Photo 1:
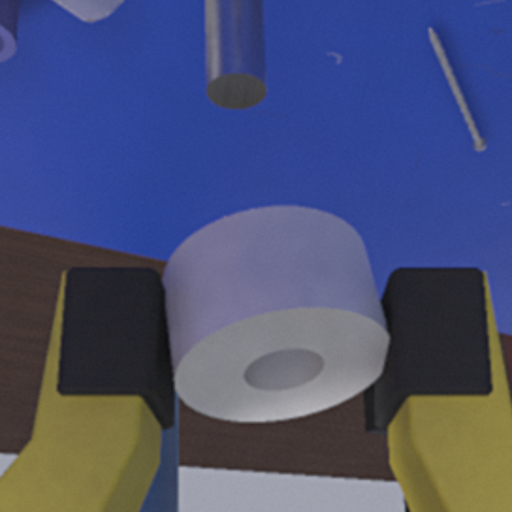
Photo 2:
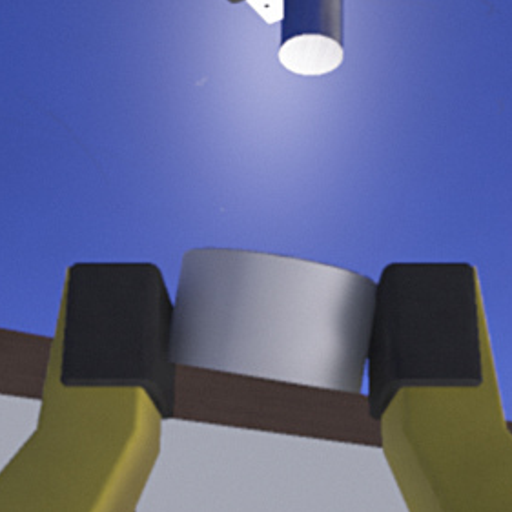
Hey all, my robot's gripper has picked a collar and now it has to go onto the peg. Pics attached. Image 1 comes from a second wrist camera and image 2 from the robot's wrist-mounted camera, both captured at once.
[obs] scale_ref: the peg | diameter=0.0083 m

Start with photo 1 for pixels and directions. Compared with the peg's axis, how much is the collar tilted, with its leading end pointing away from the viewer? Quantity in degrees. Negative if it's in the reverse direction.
13

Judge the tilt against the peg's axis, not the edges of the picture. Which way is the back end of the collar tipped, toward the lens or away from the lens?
Toward the lens

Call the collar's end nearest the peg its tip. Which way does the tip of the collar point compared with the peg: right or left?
Left

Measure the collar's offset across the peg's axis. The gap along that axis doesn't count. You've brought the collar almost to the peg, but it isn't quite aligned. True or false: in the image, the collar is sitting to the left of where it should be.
False

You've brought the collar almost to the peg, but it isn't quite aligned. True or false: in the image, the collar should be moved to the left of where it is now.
True

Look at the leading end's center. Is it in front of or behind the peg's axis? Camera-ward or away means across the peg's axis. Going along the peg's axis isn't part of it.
In front

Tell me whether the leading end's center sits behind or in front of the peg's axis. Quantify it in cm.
In front, 0.39 cm

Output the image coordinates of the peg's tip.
[236, 91]

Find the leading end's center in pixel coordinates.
[265, 273]

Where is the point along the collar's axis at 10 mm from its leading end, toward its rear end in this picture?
[278, 342]

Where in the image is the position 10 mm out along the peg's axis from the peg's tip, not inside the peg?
[238, 156]

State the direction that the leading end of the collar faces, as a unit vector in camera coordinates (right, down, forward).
[-0.16, -0.85, 0.50]

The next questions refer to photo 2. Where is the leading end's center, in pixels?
[280, 269]

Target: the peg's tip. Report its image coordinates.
[311, 55]

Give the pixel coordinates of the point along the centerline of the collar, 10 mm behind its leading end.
[267, 347]

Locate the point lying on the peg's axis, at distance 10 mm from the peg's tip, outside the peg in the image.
[309, 123]

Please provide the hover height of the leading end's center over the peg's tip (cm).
2.85 cm

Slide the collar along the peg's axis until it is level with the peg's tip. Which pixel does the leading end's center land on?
[287, 72]

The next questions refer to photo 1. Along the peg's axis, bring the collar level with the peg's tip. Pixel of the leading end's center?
[258, 73]

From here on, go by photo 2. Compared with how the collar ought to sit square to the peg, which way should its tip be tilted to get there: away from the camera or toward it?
Away from the camera

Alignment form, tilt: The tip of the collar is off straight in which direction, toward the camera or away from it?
The tip is off straight by 13° toward the camera.
